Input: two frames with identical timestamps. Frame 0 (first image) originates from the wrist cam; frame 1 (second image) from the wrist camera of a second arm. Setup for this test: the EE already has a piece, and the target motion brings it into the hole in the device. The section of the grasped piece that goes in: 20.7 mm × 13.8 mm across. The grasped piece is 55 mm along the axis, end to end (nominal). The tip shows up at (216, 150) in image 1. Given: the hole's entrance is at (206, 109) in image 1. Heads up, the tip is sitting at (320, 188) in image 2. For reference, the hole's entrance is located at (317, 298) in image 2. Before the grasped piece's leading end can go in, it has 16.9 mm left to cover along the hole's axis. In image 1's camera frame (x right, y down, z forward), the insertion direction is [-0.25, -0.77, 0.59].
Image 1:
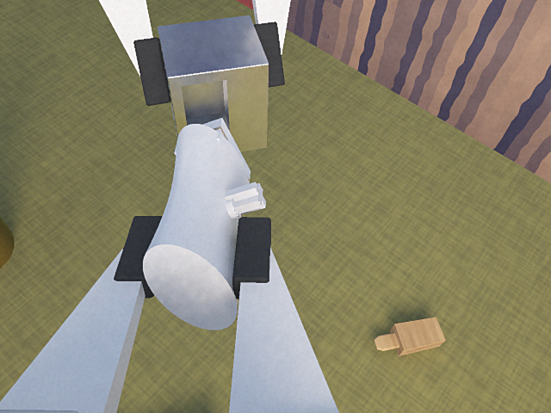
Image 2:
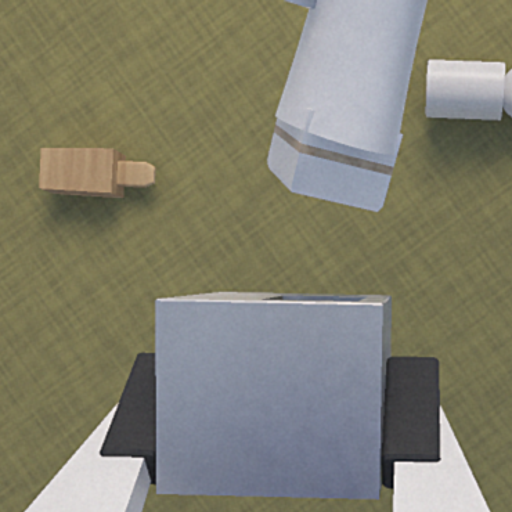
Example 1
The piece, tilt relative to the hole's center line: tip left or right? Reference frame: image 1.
right
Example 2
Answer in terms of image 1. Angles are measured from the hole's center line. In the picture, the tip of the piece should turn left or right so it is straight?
left
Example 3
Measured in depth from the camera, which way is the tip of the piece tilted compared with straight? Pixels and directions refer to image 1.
Away from the camera
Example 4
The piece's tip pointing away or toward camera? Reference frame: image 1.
away
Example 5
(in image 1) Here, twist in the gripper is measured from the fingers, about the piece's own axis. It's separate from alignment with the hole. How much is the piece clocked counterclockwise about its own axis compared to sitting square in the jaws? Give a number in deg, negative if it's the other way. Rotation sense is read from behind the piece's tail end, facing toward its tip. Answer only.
22
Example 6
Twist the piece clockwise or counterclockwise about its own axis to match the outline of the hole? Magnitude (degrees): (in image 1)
clockwise, 22°
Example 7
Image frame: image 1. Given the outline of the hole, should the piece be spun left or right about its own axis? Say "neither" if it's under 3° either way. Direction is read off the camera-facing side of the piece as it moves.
right
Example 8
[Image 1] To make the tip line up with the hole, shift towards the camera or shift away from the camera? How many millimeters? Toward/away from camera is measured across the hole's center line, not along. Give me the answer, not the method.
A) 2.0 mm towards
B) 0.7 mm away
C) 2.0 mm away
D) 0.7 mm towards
A
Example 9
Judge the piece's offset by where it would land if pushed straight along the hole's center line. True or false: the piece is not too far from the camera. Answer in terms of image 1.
False
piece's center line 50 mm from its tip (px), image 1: (195, 272)
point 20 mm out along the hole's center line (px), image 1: (218, 152)
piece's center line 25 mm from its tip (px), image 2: (362, 22)
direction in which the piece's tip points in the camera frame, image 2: [-0.27, 0.92, 0.27]
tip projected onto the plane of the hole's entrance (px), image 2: (319, 297)
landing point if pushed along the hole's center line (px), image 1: (207, 113)
